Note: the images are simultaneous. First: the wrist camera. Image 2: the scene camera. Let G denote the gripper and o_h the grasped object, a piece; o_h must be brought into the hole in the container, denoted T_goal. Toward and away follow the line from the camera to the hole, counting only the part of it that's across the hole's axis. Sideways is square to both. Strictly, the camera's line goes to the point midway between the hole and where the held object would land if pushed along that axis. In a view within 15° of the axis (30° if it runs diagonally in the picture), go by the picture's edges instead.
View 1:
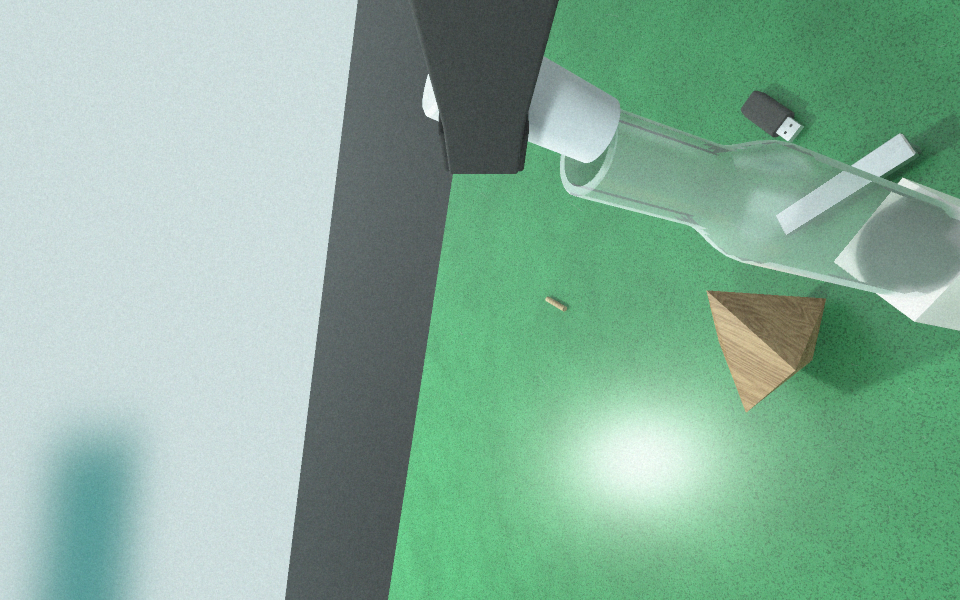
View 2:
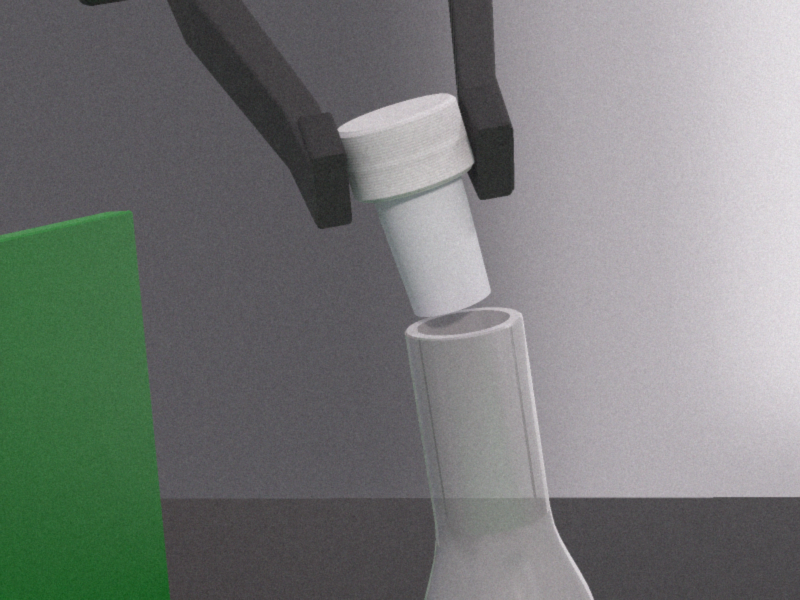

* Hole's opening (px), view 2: (463,322)
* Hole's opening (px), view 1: (585,149)
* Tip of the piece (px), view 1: (598,130)
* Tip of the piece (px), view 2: (452,301)
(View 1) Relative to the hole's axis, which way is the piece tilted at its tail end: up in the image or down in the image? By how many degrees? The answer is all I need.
Up, 6.4 degrees
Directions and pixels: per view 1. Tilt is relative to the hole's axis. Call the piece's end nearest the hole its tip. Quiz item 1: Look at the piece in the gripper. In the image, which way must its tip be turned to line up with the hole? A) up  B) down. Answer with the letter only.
A
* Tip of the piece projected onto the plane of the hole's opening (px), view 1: (607,133)
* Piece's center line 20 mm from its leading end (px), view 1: (533,99)
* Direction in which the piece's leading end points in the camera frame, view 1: [0.88, 0.27, 0.39]
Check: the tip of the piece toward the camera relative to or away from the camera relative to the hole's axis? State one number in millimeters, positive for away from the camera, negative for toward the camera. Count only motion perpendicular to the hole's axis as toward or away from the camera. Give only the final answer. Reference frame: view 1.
-7.1
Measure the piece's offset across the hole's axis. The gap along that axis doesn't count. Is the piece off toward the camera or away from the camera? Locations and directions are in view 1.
toward the camera
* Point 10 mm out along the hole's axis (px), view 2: (456,278)
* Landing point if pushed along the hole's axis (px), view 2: (454,314)
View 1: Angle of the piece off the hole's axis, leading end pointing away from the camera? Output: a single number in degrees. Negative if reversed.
-5.8
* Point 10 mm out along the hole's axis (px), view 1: (556,140)
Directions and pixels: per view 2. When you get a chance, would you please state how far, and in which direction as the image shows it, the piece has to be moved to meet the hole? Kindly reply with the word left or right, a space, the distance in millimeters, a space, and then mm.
right 1.6 mm
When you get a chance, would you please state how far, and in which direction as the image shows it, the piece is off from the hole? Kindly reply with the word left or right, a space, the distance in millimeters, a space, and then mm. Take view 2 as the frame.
left 1.6 mm
